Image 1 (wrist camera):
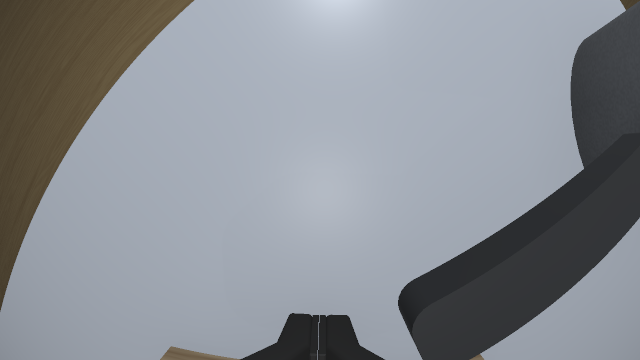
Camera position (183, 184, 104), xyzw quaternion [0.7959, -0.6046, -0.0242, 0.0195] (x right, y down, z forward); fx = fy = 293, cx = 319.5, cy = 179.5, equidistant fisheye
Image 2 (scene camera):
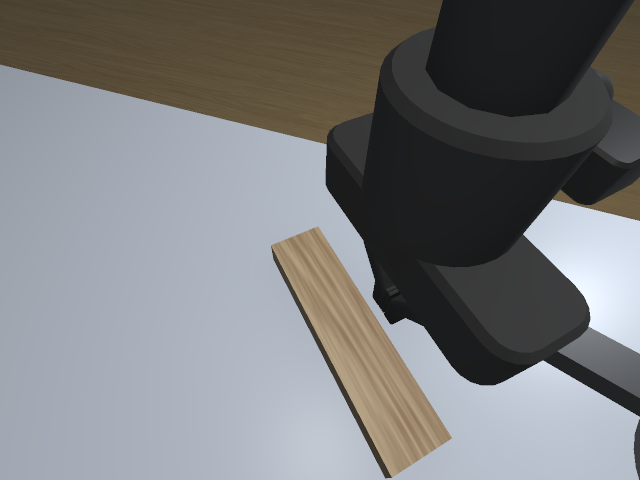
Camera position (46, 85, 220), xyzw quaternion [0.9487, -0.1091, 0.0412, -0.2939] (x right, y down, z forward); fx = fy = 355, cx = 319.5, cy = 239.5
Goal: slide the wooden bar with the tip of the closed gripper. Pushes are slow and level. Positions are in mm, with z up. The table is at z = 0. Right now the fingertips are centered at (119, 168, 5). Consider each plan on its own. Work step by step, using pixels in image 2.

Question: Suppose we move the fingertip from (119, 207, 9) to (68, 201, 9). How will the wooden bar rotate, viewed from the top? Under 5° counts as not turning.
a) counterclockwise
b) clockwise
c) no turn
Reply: Center of mass: (346, 332)
Path: (376, 251) to (307, 272)
Looking along the push, its line passes 48 mm right of the center of mass.
Pushing on the right turns it counterclockwise.
Answer: a

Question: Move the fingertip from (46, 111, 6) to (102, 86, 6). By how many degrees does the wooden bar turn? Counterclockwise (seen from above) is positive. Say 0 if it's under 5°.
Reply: Center of mass: (346, 332)
Path: (302, 427) to (418, 451)
Looking along the push, its line passes 55 mm right of the center of mass.
Pushing on the right turns it counterclockwise.
Answer: 19
